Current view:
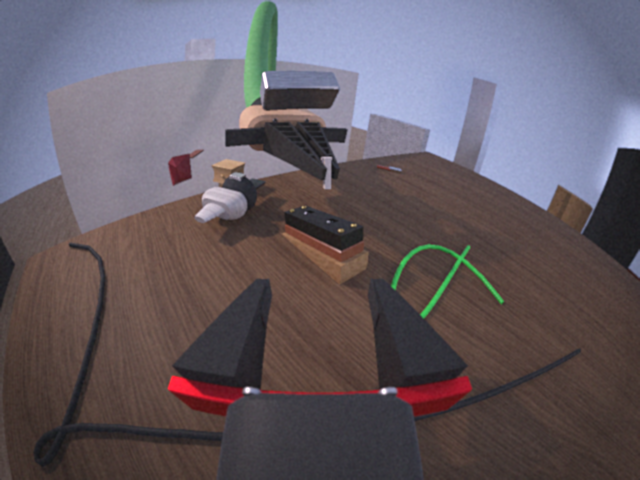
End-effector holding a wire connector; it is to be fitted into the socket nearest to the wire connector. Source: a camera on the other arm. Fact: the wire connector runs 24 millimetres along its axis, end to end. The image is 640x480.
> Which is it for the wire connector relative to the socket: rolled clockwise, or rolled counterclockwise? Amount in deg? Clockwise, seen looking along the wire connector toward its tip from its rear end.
Can't tell exactly from this view: somewhere between 37° clockwise and 8° counterclockwise. A closer look or another angle would help.
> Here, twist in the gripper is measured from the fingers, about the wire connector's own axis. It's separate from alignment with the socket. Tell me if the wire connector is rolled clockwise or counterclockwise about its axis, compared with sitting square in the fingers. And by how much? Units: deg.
Hard to tell from this view: probably between 45° clockwise and 0°. A closer look or another angle would help.
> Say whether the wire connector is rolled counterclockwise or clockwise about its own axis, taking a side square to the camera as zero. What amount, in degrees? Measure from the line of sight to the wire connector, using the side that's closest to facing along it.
Unclear from this view: probably between 6° clockwise and 39° counterclockwise. A closer look or another angle would help.
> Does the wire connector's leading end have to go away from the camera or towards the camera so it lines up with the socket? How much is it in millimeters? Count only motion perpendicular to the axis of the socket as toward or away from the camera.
Hard to tell from this view: probably between 2.0 mm away and 12.0 mm away. I'd look again from closer, or from another side.
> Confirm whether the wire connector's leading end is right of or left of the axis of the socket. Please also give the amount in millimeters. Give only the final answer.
Left, 4.1 mm
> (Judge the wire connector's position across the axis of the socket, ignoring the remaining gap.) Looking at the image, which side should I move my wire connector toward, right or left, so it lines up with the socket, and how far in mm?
Right, 4.1 mm
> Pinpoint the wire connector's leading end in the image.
(327, 188)
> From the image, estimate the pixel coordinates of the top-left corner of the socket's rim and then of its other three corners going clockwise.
(327, 219), (332, 218), (339, 220), (334, 222)
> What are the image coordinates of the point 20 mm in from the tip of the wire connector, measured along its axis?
(327, 162)
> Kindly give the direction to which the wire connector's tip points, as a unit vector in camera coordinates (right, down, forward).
[0.01, 0.93, 0.37]
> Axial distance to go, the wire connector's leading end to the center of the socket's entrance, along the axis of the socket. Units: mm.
28.4 mm
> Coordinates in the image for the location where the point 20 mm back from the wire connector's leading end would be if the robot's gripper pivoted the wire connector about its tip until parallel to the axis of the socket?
(326, 163)
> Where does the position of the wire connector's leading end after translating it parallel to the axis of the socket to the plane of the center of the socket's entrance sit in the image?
(328, 222)
